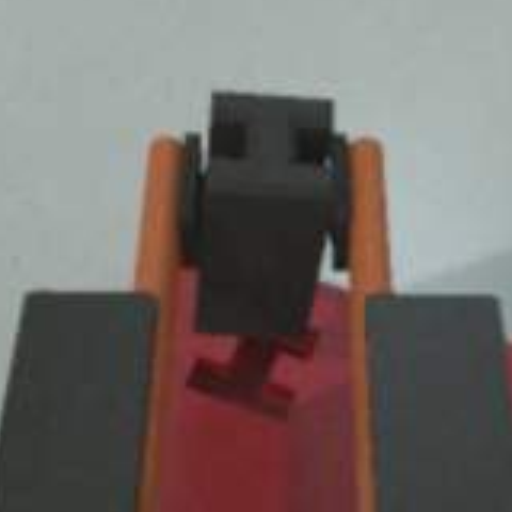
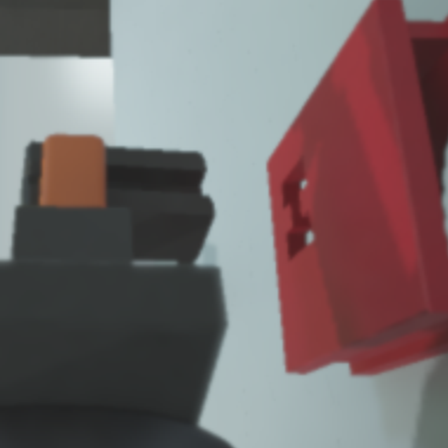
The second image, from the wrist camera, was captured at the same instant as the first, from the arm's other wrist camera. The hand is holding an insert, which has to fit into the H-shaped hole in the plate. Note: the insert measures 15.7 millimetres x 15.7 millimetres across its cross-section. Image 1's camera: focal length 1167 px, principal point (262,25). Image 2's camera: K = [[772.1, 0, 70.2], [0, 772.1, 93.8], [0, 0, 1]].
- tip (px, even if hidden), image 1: (250,292)
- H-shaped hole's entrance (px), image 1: (253,359)
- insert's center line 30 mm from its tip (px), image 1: (268,166)
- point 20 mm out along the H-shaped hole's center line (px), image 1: (250,285)
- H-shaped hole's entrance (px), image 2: (295,209)
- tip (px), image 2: (202,208)
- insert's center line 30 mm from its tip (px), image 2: (51,199)
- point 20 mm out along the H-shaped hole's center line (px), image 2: (194,207)
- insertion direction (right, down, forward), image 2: [1.00, 0.02, -0.01]
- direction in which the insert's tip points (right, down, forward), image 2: [0.99, 0.07, 0.09]
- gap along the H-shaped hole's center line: 1.83 cm
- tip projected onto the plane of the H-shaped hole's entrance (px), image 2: (295,210)
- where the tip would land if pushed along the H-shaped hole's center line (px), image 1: (252,359)

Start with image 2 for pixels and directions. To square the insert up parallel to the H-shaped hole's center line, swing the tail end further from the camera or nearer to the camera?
further

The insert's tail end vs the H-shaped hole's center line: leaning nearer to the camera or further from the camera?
nearer

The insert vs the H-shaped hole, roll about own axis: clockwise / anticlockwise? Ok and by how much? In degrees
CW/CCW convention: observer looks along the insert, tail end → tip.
anticlockwise, 20.6°

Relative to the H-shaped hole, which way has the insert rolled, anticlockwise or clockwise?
anticlockwise

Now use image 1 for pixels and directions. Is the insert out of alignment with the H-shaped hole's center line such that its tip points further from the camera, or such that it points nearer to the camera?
further
